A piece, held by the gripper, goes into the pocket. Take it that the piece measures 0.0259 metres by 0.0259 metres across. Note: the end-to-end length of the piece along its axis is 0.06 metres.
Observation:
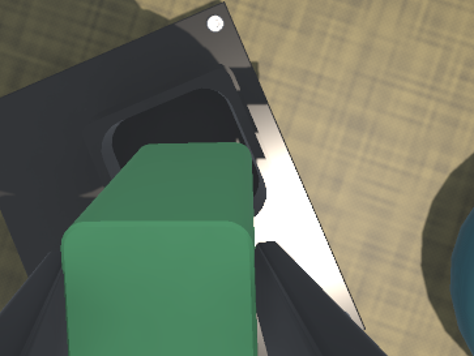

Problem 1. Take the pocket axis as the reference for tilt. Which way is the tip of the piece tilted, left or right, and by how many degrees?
Right, 4 degrees
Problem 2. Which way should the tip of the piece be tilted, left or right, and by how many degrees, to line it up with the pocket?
Left, 4 degrees
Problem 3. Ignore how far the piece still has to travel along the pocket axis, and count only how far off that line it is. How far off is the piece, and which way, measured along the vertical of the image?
5.5 mm toward the bottom
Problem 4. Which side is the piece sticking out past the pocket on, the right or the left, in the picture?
right
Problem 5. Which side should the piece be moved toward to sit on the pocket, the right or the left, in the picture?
left
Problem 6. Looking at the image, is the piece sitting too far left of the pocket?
No
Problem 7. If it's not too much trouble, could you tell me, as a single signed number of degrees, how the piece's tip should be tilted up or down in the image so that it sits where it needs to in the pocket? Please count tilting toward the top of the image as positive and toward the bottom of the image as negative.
-5°
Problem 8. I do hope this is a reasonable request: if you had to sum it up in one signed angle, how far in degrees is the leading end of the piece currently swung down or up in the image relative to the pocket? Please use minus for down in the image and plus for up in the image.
+5°
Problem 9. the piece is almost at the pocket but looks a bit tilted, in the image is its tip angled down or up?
its tip is angled up.
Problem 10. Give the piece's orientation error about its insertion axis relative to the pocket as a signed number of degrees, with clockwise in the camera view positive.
21°
